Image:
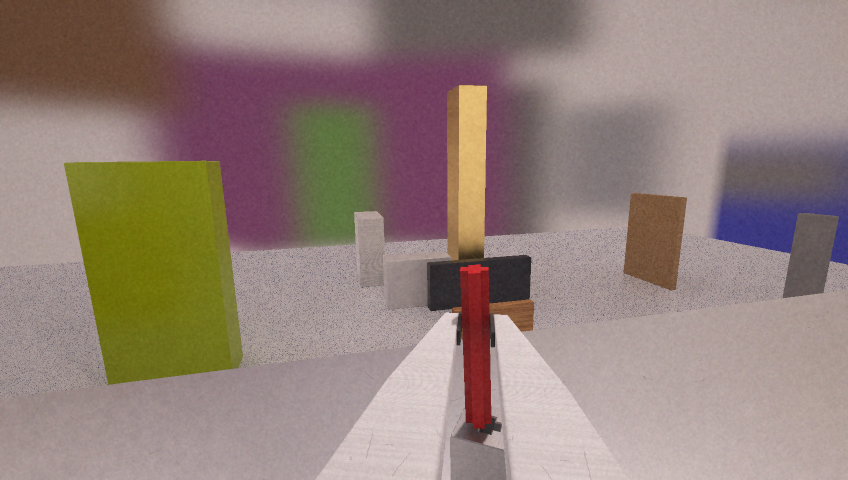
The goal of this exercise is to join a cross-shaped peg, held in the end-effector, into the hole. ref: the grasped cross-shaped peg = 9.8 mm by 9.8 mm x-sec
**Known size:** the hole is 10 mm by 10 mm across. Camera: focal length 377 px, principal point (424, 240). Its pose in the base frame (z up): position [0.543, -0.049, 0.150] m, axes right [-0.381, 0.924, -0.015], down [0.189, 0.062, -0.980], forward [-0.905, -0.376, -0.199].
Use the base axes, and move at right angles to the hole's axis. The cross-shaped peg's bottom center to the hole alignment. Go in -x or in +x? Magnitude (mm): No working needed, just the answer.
-x, 2 mm
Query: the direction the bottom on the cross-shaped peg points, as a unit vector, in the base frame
[-0.04, 0.03, -1.00]
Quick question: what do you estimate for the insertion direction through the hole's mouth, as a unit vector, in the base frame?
[0.00, 0.00, -1.00]
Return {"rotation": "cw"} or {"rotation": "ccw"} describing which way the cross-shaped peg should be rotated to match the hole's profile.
{"rotation": "cw"}
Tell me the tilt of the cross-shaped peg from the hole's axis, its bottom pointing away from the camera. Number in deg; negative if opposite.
2.0
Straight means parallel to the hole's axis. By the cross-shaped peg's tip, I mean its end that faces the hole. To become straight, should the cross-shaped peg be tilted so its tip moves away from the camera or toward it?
It should be tilted so its tip moves toward the camera.
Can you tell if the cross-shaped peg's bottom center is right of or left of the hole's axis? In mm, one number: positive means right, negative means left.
-4
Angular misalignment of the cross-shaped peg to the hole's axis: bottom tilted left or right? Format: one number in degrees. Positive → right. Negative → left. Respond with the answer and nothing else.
2.1
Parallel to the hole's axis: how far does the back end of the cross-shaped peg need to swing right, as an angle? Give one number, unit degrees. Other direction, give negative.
2.1
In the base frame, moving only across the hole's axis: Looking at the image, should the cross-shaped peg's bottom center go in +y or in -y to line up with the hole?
+y
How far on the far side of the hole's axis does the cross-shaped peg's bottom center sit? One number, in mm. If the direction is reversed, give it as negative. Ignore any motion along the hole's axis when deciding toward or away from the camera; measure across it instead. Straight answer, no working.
-1
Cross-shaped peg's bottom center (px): (478, 419)
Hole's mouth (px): (487, 423)
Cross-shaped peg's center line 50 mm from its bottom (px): (475, 298)
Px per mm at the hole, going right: 2.6
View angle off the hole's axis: 52.8 degrees
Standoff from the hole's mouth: 2 mm
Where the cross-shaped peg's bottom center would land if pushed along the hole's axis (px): (478, 424)
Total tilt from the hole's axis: 2.9 degrees
